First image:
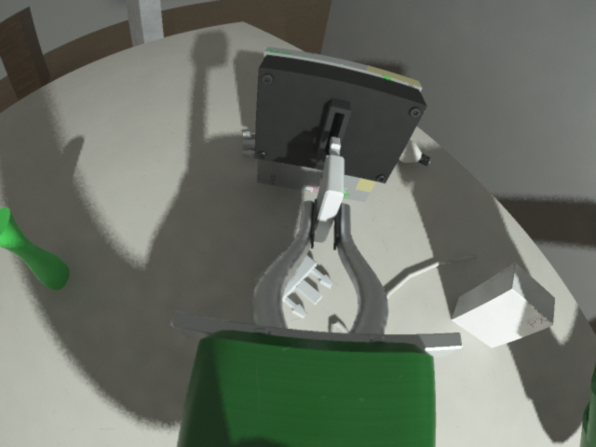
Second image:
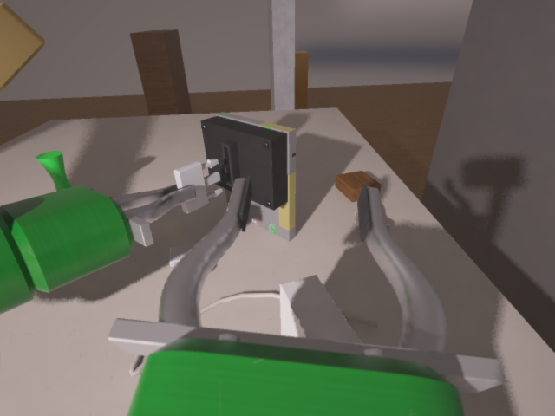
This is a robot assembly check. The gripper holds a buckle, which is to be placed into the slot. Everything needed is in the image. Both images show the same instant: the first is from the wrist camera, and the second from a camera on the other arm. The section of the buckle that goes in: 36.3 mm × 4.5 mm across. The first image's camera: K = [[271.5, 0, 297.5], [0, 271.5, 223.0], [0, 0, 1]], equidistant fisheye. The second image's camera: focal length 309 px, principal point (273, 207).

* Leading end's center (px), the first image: (329, 160)
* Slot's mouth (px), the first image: (332, 139)
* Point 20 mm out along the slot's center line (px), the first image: (331, 163)
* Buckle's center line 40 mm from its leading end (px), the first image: (325, 219)
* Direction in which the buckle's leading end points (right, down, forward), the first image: [0.12, -0.82, 0.56]
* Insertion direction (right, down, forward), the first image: [0.12, -0.82, 0.56]
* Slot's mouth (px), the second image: (227, 166)
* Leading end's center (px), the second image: (218, 175)
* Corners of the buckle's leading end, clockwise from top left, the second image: (214, 158), (217, 159), (222, 192), (219, 190)
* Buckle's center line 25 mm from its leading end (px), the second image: (196, 185)
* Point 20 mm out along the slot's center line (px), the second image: (210, 173)
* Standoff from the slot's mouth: 11.7 mm
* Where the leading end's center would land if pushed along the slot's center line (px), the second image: (228, 171)
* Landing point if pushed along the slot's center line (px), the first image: (330, 146)

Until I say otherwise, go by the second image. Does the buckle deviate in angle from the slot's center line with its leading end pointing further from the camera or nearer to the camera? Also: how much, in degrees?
0°

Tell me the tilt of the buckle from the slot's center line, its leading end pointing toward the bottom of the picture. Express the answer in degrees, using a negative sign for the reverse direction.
0

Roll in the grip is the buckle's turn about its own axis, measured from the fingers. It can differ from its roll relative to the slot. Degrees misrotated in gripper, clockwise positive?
+7°

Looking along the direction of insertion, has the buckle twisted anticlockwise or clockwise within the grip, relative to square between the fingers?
clockwise

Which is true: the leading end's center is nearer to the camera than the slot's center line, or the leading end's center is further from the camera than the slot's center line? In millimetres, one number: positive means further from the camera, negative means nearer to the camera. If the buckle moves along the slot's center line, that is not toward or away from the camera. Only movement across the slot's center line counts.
2.8

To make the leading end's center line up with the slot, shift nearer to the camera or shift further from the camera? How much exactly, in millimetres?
Nearer, 2.8 mm
